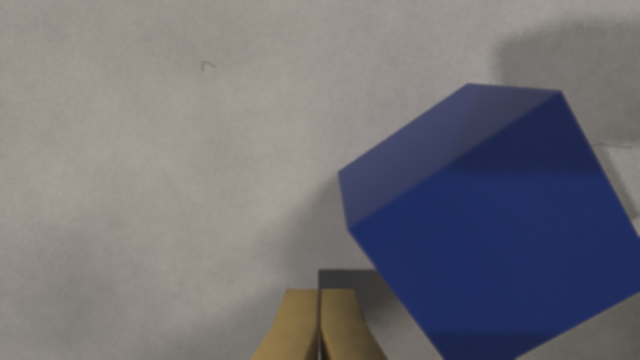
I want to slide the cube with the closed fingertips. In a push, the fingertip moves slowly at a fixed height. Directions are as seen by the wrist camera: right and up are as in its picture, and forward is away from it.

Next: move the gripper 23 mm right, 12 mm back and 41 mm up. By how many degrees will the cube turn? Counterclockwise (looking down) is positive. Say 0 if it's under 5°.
-36

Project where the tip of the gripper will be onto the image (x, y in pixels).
(417, 169)

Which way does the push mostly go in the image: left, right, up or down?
up

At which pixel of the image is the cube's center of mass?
(465, 214)
